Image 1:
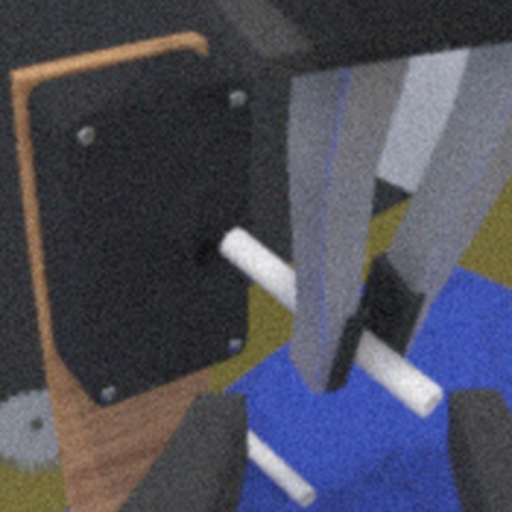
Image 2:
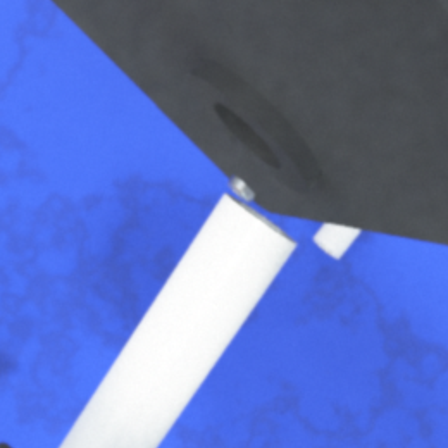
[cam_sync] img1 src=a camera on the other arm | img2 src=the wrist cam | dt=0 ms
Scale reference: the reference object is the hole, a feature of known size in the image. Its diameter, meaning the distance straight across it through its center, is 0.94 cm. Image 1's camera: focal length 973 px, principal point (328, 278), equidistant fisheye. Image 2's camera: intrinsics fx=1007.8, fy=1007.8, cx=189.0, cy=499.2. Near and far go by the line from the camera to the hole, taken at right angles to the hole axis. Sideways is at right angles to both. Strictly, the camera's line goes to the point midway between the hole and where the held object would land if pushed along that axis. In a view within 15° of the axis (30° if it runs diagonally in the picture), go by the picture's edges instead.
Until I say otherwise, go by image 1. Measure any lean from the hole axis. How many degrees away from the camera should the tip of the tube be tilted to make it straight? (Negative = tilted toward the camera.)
14°

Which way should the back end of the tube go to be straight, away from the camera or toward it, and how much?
Toward the camera, 14 degrees.
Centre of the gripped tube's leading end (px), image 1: (232, 242)
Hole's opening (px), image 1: (206, 254)
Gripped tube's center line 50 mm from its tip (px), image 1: (357, 343)
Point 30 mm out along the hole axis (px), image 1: (262, 305)
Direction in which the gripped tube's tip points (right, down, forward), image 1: [-0.71, -0.55, 0.44]
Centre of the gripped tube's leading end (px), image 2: (261, 218)
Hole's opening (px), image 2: (247, 136)
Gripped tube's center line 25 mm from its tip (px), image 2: (128, 417)
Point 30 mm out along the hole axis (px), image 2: (55, 357)
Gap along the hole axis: 5.6 mm
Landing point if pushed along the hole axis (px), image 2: (299, 175)
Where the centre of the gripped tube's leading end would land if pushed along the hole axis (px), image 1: (222, 233)

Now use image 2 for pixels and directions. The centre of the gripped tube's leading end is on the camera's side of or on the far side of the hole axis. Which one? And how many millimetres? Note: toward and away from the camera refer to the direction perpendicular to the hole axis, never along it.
Camera's side, 4.2 mm

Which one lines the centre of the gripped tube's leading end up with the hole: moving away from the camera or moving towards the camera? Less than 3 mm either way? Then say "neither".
Away

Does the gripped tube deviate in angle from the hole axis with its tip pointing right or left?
Left

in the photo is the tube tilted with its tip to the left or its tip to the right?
left
